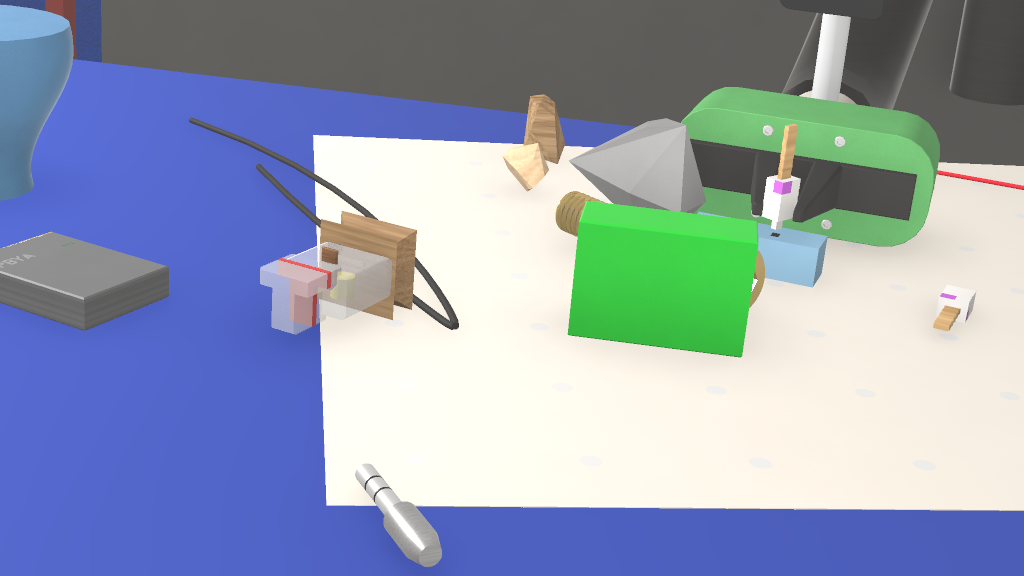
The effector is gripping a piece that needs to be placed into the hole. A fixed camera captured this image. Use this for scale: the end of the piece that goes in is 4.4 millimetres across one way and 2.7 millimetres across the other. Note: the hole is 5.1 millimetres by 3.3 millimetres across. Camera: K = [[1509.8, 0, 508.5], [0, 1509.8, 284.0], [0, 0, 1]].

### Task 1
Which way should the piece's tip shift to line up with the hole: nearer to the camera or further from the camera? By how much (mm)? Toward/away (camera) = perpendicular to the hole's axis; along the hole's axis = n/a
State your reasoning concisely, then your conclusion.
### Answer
Leading end at x=776, y=228, hole at x=775, y=234
Gap along the axis ≈ 3.5 mm
Pushed straight in, it lands at x=775, y=235
Its miss has a component of 1.1 px nearer to the camera
Scale that way ≈ 0.67 px/mm
Offset = 1.1 / 0.67 = 1.6 mm
Answer: further, 1.6 mm
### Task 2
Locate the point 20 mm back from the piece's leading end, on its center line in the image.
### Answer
x=782, y=185
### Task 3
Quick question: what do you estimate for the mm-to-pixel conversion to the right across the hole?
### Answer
2.3
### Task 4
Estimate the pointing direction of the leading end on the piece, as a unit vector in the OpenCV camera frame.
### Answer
[-0.08, 0.93, 0.35]
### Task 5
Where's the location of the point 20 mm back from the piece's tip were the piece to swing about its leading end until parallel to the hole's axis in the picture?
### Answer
x=782, y=185
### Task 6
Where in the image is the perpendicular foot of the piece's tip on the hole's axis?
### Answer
x=776, y=227
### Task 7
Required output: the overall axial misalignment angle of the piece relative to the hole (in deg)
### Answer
0°
